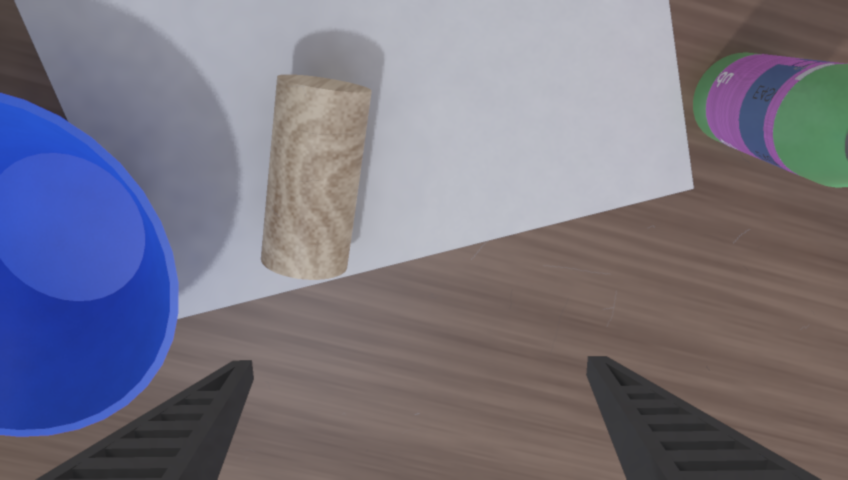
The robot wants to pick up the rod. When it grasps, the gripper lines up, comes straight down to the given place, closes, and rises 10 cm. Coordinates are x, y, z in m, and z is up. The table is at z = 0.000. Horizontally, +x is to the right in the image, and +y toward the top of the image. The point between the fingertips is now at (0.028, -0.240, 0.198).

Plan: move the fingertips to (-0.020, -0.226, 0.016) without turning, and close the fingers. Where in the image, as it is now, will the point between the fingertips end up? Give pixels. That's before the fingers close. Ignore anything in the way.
(313, 137)

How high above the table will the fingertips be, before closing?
0.016 m

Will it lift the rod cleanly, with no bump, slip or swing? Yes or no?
Yes
